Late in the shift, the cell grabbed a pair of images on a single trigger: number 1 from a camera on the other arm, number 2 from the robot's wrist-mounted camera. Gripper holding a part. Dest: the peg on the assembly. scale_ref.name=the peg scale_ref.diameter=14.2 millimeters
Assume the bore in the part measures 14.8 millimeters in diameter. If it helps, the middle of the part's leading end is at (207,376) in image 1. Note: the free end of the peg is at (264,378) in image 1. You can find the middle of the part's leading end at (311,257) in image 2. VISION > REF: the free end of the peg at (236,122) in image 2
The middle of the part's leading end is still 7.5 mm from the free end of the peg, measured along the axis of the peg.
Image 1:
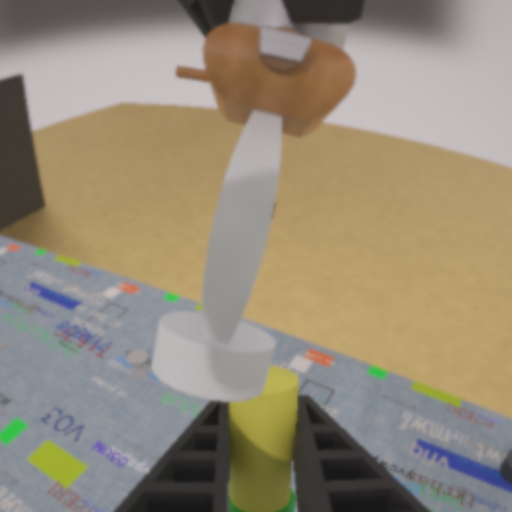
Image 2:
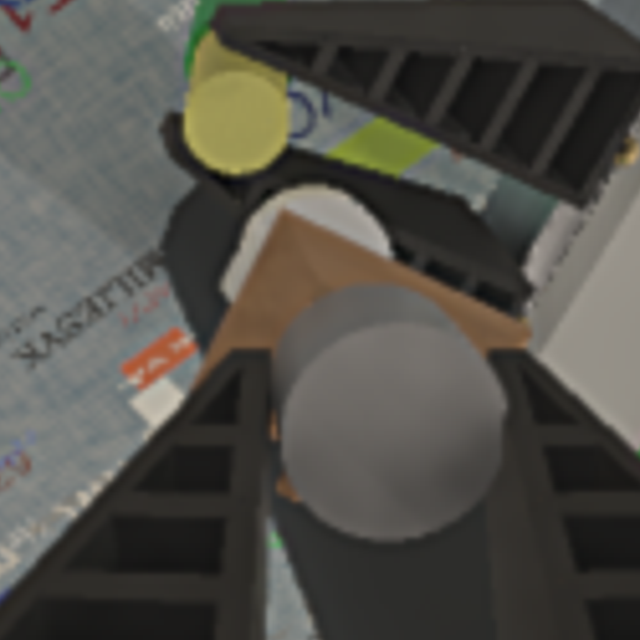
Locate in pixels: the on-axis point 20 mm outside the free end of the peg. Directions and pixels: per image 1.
(267,282)
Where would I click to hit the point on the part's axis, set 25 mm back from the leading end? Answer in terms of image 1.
(240,228)
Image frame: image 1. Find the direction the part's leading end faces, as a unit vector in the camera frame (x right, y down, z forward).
[-0.22, 0.92, 0.31]
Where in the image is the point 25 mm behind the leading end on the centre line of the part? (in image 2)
(332,302)
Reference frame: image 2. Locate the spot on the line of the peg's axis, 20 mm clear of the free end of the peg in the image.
(234,174)
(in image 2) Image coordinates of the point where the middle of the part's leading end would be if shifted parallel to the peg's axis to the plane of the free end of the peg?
(309,235)
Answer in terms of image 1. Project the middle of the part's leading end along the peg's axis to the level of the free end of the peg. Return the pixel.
(208,415)
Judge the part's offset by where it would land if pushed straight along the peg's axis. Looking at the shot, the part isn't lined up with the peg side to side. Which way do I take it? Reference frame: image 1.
Right
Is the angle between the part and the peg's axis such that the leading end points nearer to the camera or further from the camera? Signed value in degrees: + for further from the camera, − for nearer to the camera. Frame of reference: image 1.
-3
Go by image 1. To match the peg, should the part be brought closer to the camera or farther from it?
Farther
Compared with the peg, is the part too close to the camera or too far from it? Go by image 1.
Too close
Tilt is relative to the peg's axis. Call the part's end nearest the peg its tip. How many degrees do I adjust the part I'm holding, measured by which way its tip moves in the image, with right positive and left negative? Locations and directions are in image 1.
12°
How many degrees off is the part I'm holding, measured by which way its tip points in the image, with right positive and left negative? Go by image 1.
-12°
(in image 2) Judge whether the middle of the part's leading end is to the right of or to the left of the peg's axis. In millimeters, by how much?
right, 9.0 mm
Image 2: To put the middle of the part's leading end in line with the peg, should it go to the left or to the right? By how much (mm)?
left, 9.0 mm
